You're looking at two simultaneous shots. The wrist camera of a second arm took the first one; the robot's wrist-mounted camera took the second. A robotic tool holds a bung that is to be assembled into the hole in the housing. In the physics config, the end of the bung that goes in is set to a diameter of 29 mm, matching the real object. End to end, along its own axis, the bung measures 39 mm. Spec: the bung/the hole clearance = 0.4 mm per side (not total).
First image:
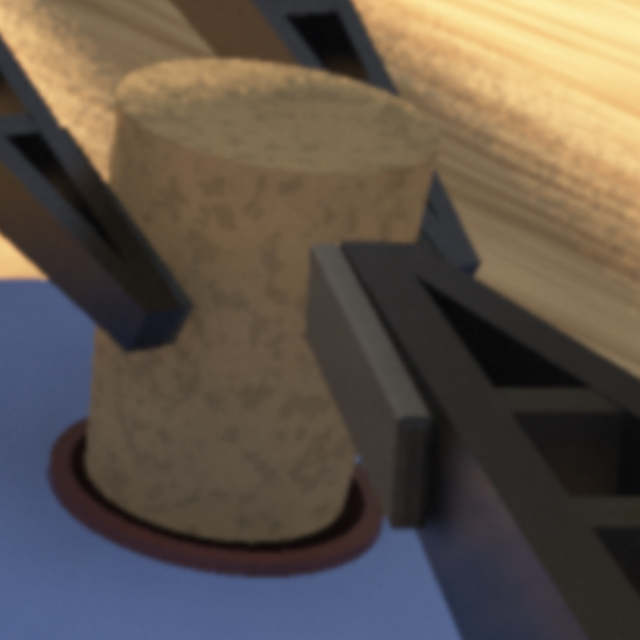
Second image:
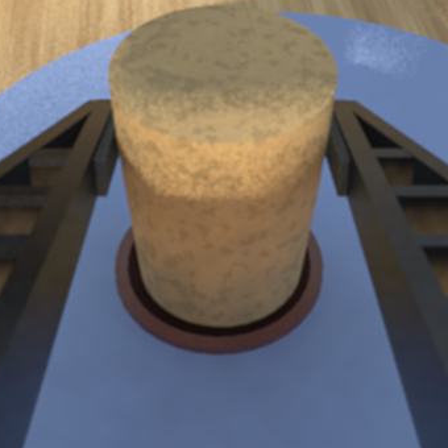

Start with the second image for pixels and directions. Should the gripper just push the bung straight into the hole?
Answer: Yes. It's lined up and straight, so slide it straight in.
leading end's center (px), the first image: [214, 477]
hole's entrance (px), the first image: [216, 479]
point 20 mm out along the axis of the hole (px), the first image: [249, 298]
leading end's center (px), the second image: [220, 260]
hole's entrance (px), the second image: [219, 261]
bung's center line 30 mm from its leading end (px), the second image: [222, 119]
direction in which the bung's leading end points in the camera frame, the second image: [-0.02, 0.77, 0.64]
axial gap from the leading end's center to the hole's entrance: 0.2 mm
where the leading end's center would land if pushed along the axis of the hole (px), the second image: [220, 261]
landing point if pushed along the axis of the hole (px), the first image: [214, 479]

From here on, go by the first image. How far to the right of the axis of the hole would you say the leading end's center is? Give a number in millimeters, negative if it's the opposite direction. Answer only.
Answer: -0.2
